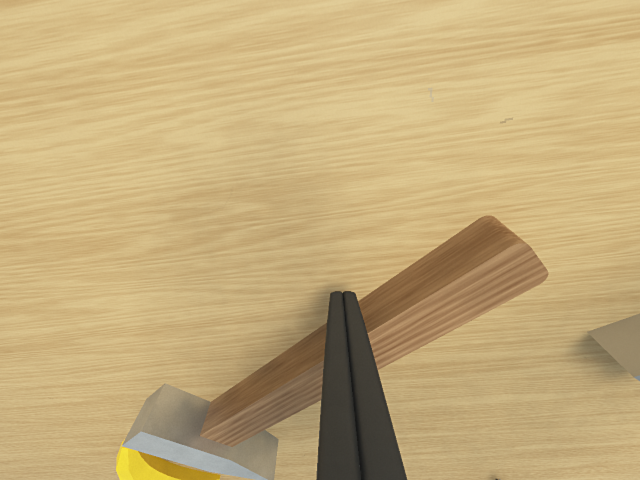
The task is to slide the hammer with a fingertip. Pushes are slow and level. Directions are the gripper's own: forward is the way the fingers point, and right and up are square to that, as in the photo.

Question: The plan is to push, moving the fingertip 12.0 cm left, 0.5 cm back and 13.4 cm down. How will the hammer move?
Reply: It slides, and turns counterclockwise by about 30° (seen from above).

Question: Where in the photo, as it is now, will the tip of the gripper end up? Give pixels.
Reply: (180, 426)
